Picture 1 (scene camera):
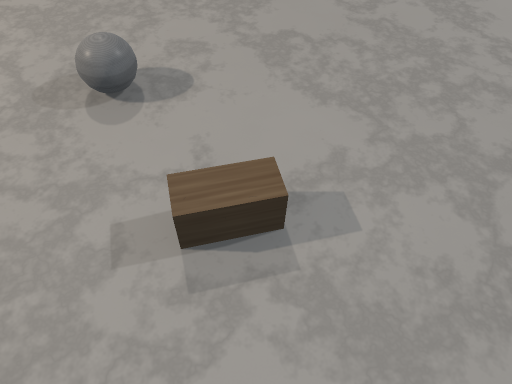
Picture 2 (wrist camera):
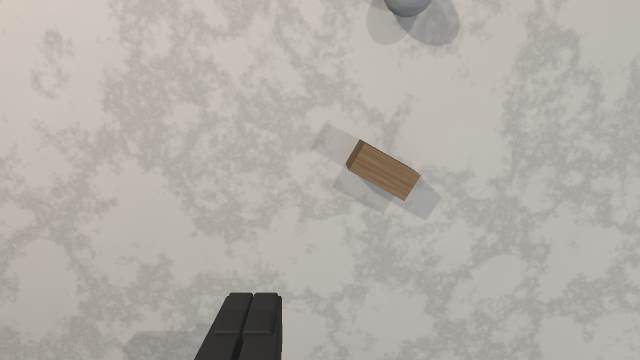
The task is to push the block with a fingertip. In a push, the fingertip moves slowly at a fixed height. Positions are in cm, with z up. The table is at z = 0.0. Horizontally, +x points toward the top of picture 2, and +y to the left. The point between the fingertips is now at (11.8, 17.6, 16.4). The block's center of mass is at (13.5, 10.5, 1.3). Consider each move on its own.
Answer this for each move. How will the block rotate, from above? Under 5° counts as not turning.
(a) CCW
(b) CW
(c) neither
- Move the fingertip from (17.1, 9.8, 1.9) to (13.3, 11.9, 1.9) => a
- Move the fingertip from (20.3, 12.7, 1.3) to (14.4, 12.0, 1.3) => a
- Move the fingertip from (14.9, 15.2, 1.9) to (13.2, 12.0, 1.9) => a
